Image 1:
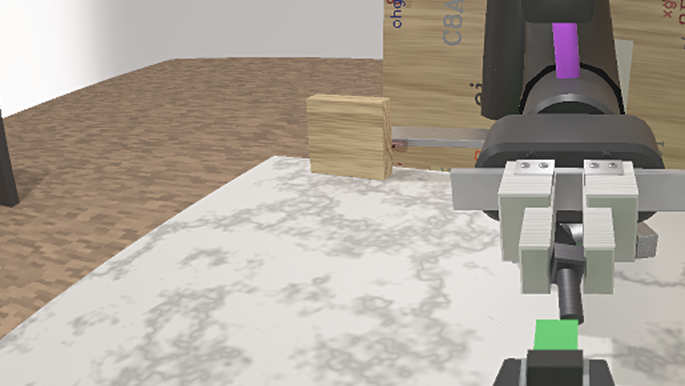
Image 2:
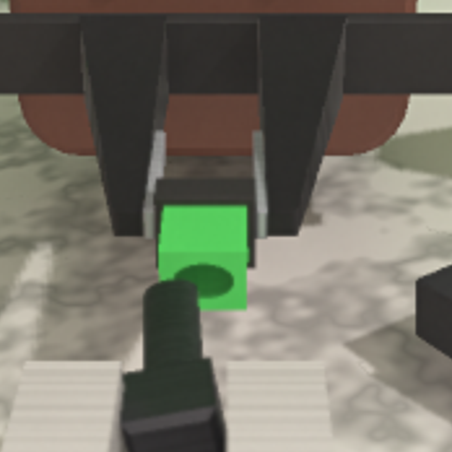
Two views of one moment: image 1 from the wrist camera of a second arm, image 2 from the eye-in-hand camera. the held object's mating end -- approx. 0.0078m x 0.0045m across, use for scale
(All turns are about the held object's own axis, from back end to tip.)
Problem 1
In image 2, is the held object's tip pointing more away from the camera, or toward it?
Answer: away
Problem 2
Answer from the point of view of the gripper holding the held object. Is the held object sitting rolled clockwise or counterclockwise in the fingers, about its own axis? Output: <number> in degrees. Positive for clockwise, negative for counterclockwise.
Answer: -10
